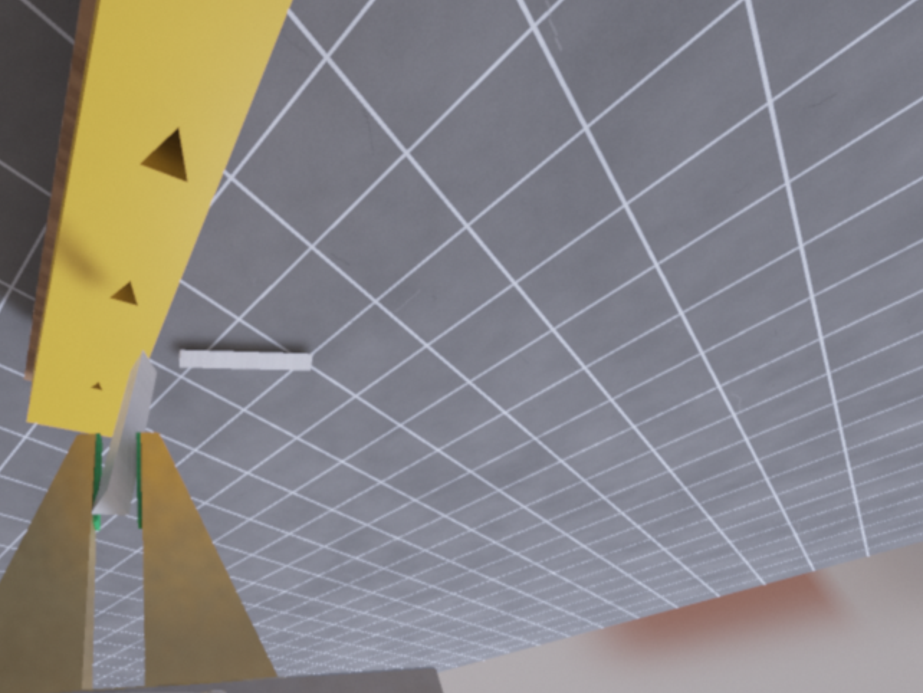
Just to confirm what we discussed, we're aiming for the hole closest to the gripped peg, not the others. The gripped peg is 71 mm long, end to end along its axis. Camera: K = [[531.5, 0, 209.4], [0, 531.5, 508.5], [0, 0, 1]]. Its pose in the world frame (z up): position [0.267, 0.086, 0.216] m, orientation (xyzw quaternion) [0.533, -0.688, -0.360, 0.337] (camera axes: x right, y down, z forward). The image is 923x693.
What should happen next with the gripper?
Swing the gripped peg's back end 7 degrees right and 17 degrees farther from the camera, pivoting on its leading end. Turn it 18 degrees clockwise, as seen from its back end. Shift the gripped peg 5.4 mm left and 10.1 mm closer to the camera. Then slide it straight in.
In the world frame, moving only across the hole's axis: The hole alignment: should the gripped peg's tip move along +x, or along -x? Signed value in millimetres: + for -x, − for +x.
-11.3
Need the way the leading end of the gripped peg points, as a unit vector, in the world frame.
[-0.32, -0.03, -0.95]
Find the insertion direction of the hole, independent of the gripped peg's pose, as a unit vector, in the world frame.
[0.00, 0.00, -1.00]
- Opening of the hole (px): (125, 295)
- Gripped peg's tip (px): (143, 364)
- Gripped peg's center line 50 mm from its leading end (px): (122, 453)
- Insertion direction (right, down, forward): [-0.08, -0.85, 0.51]
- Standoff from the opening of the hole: 20.9 mm
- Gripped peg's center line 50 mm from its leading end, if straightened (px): (146, 493)
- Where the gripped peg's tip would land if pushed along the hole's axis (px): (142, 320)
